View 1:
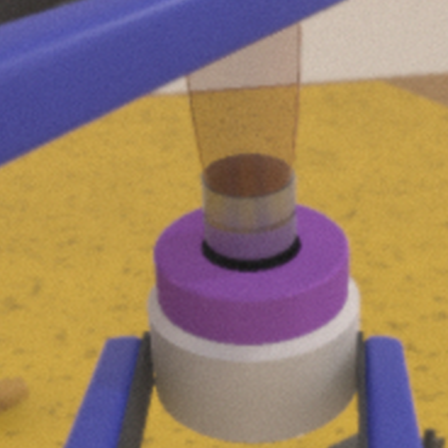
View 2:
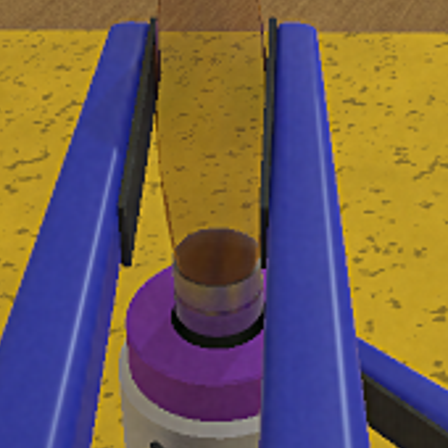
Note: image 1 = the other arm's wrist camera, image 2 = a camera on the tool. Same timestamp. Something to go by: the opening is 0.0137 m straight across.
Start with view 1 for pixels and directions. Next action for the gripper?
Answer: It's lined up and straight, so slide it straight in.
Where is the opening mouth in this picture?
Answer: (251, 245)
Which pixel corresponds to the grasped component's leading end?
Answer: (250, 236)
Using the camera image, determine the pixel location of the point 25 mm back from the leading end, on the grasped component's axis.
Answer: (242, 62)
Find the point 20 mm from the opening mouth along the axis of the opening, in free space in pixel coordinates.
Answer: (244, 110)
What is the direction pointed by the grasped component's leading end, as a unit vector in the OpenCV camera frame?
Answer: [0.00, 0.80, 0.60]
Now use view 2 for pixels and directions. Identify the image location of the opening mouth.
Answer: (219, 314)
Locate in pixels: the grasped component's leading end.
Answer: (219, 307)
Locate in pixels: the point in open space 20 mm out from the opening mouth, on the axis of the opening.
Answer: (215, 203)
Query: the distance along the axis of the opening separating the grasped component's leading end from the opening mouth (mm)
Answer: 1.4 mm
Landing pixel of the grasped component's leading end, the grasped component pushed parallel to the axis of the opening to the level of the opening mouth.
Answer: (219, 314)
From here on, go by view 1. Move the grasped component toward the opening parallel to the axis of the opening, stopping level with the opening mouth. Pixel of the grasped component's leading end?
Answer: (251, 245)
